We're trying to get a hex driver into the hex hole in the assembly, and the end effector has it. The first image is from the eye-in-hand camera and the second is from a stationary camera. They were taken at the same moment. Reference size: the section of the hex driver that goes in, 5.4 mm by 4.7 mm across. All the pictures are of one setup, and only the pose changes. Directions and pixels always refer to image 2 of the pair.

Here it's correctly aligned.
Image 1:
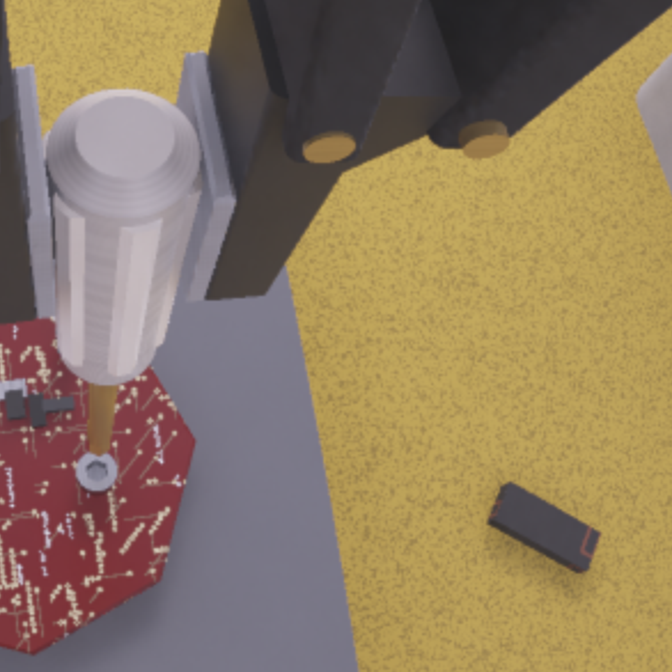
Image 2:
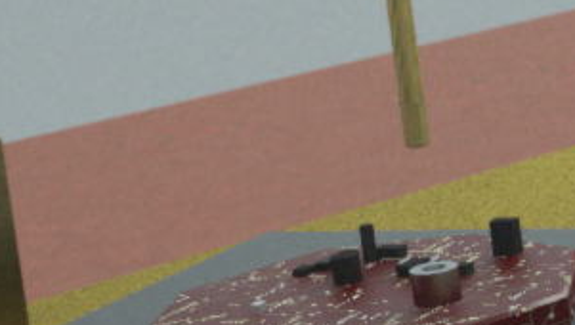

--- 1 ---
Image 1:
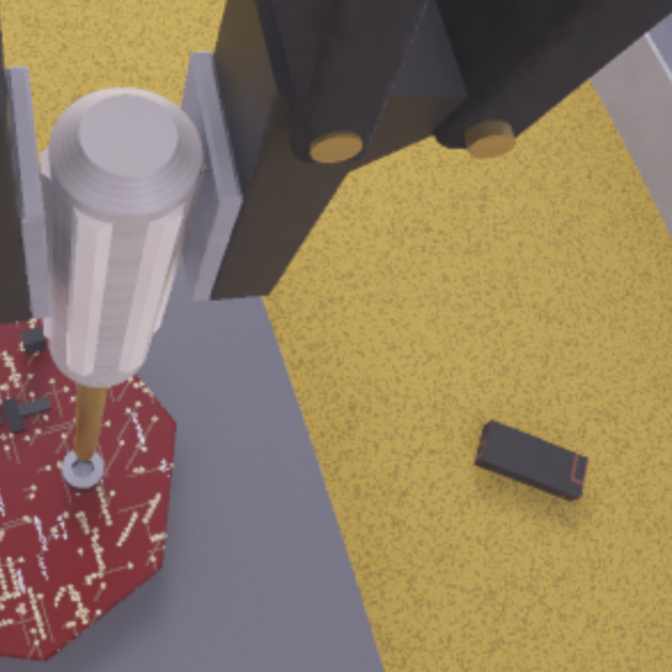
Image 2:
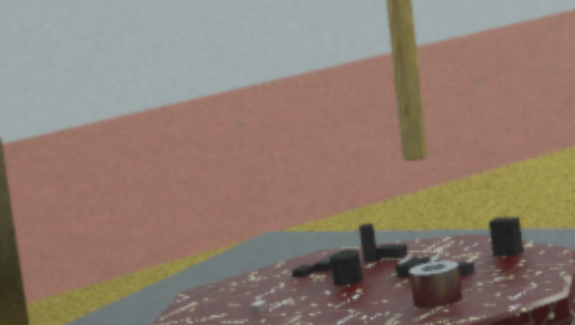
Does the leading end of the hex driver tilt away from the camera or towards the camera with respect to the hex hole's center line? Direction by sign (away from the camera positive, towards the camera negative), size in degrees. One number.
0.8
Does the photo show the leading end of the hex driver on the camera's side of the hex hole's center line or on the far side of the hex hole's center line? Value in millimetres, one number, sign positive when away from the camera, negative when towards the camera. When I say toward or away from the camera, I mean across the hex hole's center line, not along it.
-1.2
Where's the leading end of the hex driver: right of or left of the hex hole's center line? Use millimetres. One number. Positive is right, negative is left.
-0.8
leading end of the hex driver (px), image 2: (415, 158)
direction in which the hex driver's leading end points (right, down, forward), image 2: [0.09, 0.99, 0.11]
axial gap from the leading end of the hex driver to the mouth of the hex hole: 24.8 mm
